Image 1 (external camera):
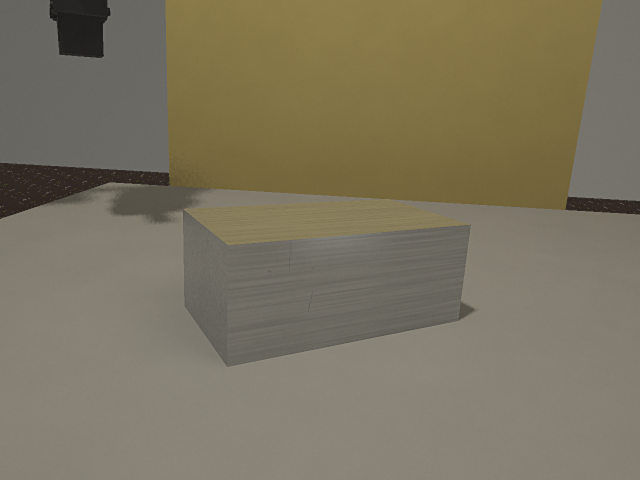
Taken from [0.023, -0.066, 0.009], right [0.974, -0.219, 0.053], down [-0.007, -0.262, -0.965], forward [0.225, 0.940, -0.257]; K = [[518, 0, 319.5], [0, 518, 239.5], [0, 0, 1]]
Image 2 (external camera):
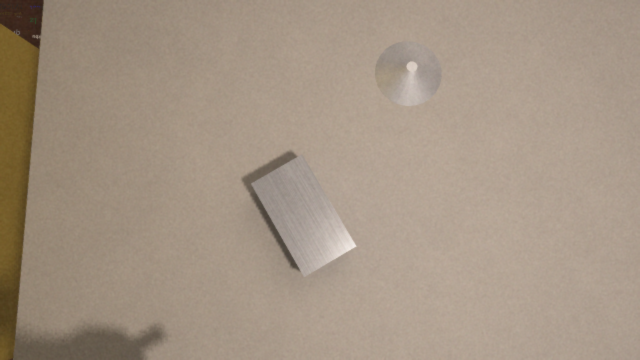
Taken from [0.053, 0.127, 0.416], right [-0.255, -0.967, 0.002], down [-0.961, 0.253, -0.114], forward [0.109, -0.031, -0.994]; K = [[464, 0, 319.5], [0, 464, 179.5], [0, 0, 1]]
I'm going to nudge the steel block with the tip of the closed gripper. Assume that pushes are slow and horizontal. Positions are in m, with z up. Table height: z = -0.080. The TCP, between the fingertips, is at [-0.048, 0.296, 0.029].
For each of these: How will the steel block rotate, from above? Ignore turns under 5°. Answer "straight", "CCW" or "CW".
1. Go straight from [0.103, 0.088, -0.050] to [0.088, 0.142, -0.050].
CCW
